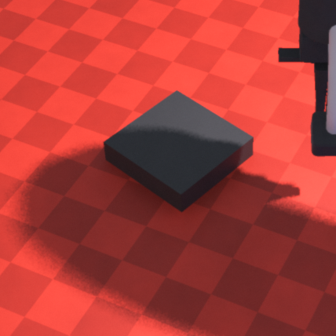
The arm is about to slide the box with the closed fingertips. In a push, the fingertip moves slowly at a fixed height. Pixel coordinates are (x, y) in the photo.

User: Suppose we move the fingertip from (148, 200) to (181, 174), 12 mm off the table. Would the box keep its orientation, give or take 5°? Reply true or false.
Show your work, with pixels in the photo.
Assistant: In the photo, it goes mostly right.
The center of mass is at (179, 148).
The push's line passes below the center of mass.
Pushing right, below the center of mass, turns it counterclockwise.
Answer: false
